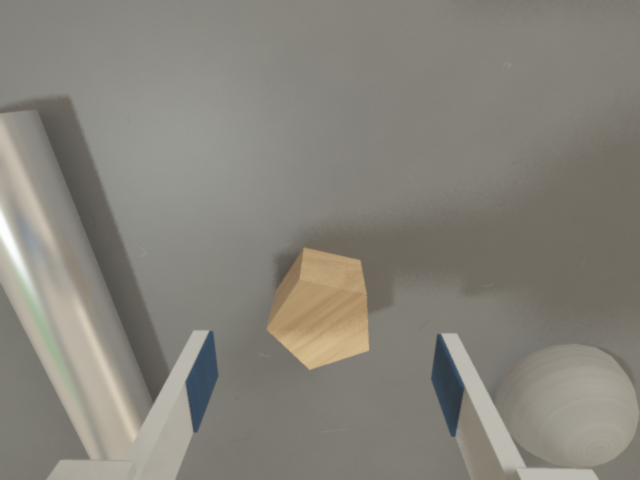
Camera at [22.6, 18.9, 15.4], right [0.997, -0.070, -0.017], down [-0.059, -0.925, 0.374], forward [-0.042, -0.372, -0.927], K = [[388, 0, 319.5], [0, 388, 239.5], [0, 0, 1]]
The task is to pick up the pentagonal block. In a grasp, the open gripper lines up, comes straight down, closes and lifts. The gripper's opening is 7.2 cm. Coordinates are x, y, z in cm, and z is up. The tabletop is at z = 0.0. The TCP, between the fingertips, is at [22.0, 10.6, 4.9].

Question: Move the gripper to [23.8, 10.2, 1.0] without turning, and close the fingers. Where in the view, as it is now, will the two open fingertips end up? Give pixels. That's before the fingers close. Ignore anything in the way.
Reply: [282, 300] and [451, 302]

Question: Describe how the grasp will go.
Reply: A finger hits the pentagonal block on the way in.
